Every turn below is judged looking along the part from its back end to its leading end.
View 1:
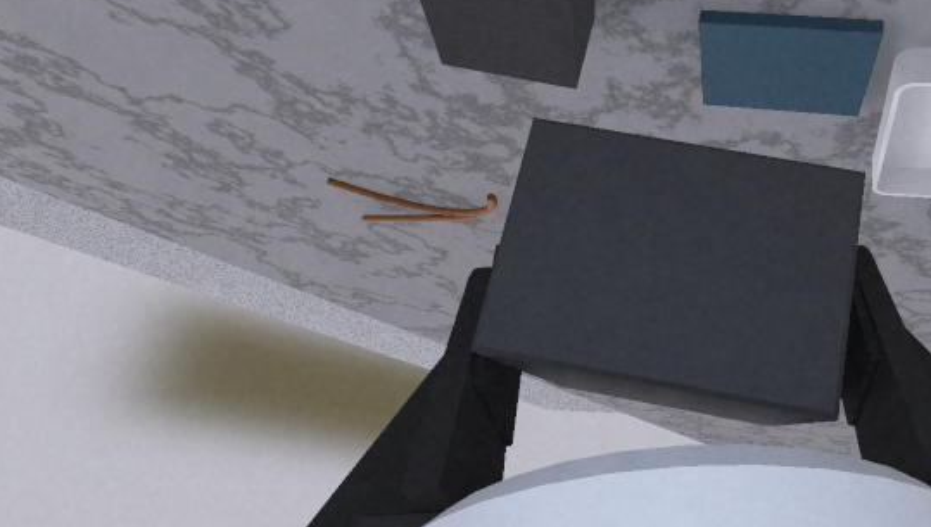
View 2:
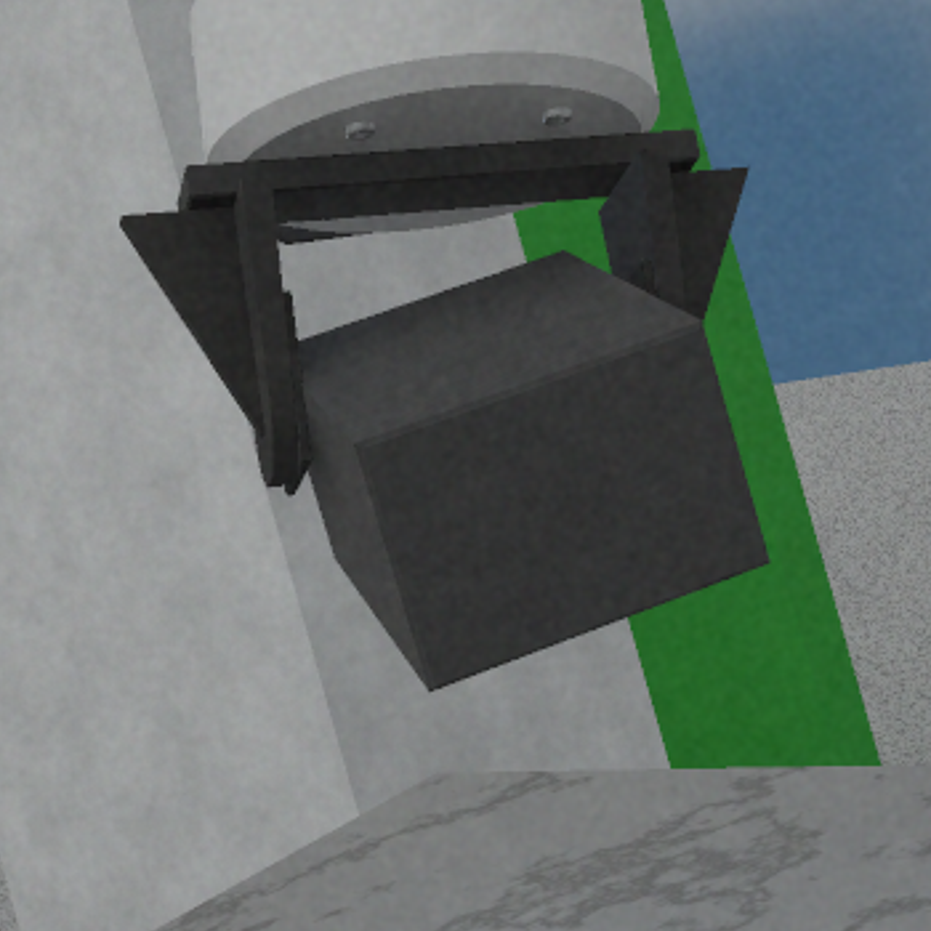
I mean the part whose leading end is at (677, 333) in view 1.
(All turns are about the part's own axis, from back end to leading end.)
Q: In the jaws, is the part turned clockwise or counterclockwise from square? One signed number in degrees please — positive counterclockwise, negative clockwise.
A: -14
